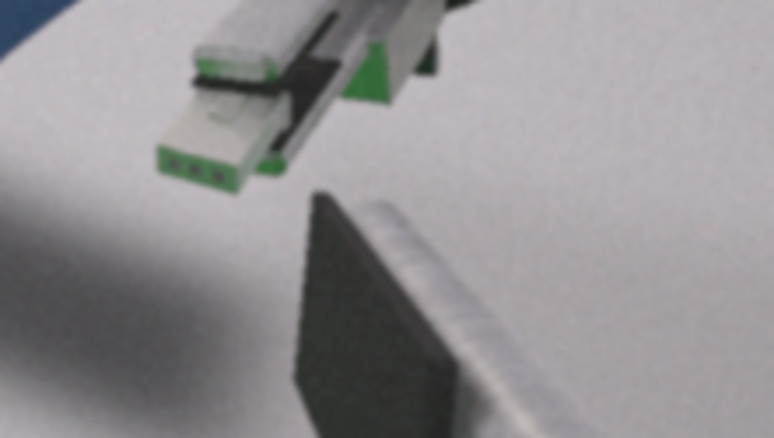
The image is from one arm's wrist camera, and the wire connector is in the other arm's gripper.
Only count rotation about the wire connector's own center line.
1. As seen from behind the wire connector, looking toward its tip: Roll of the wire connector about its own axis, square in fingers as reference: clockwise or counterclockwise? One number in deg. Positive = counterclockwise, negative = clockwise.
7
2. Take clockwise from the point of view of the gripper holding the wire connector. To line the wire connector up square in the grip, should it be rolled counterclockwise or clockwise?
Clockwise
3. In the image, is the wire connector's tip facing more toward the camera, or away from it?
Toward
